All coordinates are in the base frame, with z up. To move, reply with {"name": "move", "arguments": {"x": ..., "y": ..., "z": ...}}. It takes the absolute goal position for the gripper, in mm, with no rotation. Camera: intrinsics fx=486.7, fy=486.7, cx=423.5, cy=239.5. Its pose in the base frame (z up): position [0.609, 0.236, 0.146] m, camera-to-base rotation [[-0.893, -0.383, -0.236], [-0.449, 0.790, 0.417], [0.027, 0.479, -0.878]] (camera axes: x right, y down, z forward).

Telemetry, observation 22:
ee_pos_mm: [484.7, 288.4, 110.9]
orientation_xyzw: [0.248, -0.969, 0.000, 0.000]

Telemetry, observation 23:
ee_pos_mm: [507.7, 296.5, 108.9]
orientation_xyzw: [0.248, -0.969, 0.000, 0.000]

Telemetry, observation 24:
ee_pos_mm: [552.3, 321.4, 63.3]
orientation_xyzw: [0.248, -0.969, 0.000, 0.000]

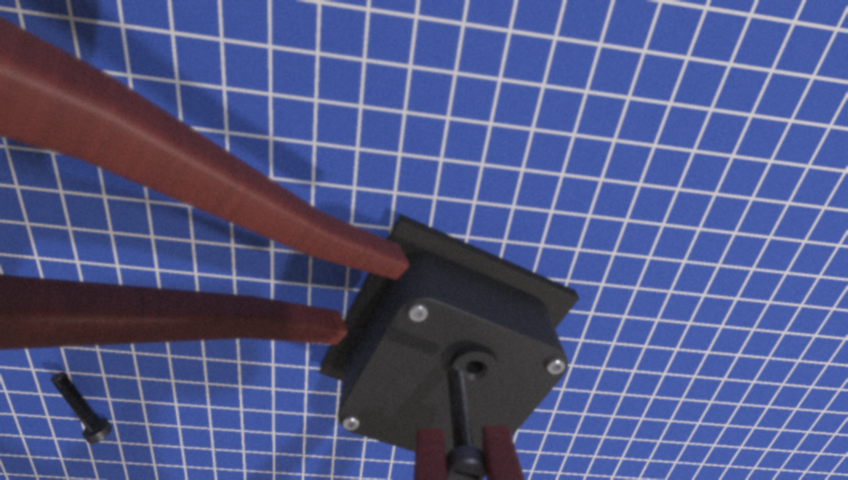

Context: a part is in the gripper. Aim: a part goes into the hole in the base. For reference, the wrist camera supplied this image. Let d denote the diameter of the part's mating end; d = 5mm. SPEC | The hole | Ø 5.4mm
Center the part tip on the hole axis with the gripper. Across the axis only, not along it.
{"name": "move", "arguments": {"x": 545.4, "y": 320.9, "z": 63.3}}
